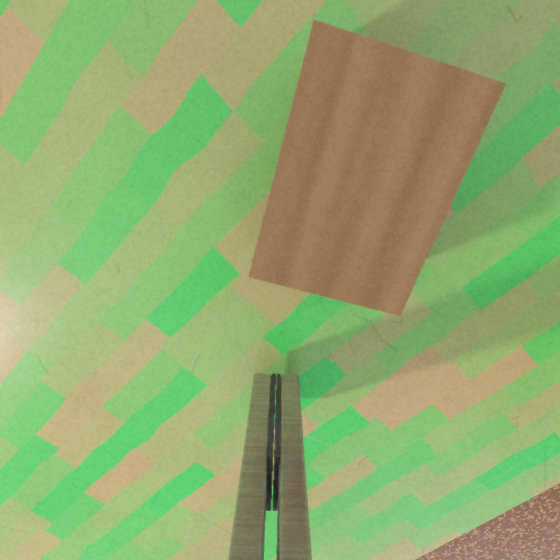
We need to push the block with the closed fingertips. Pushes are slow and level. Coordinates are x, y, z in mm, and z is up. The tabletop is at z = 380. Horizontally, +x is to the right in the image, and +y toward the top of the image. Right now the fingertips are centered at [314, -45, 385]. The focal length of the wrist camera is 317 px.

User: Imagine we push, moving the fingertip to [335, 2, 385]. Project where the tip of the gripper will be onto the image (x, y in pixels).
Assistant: [362, 243]

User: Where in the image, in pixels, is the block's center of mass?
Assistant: [351, 186]

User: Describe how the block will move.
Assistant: It slides, and turns counterclockwise by about 20° (seen from above).

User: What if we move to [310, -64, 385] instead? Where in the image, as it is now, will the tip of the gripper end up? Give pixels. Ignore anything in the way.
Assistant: [263, 443]
